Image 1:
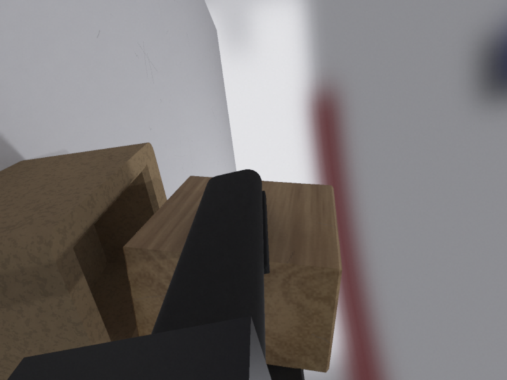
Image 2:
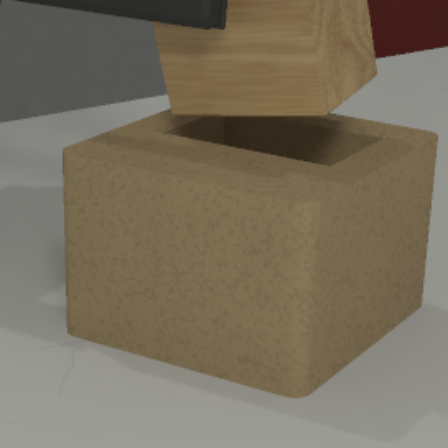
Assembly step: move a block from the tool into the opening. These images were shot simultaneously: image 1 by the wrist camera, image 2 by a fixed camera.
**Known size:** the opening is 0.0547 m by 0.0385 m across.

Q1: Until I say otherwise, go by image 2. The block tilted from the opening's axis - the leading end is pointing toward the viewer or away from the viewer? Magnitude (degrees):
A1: 3° away
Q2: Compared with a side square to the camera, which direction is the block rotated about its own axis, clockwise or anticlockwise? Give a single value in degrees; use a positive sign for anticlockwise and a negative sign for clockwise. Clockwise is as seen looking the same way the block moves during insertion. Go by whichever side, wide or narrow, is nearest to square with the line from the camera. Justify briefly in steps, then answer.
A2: Across its leading end, its midline runs from [204, 97] to [350, 96]
Square to the camera, that would run from [192, 112] to [358, 81]
So it's rolled about 32° clockwise
Answer: -32
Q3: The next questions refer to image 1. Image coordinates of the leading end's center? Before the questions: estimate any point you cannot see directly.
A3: [166, 248]
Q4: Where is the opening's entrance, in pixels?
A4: [138, 253]
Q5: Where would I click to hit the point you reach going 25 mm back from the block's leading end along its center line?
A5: [241, 256]
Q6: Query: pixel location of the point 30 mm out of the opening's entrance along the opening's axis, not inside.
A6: [228, 242]
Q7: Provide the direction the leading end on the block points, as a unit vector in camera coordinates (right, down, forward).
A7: [-0.99, -0.07, 0.15]
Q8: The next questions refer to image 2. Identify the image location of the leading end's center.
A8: [275, 96]
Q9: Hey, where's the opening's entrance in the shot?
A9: [272, 130]
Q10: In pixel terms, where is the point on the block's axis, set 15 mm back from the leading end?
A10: [265, 44]
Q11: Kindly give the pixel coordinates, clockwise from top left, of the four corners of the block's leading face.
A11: [176, 116], [231, 79], [374, 77], [324, 117]
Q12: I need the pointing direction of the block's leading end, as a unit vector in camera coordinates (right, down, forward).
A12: [0.17, 0.86, 0.48]
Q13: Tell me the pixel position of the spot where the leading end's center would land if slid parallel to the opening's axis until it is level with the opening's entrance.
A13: [273, 130]
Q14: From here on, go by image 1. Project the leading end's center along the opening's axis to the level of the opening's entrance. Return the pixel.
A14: [138, 252]
